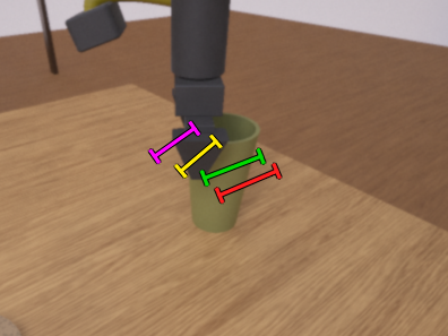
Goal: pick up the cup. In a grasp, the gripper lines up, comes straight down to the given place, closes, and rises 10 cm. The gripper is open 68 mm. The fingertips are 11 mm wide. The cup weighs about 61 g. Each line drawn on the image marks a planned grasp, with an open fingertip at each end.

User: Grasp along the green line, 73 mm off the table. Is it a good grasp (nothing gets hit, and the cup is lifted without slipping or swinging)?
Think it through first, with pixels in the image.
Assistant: Open fingertips: (204, 178) and (260, 156)
Way in: clear.
The fingers overlap it by 31 mm from their tips.
Width at the pads: 59 mm
Once gripped, the pads press on it about 10° from head-on.
Weight: about 61 g
Center of mass: (217, 177), 22 mm horizontally from the middle of where it's gripped
The pads can hold that.
Answer: Yes
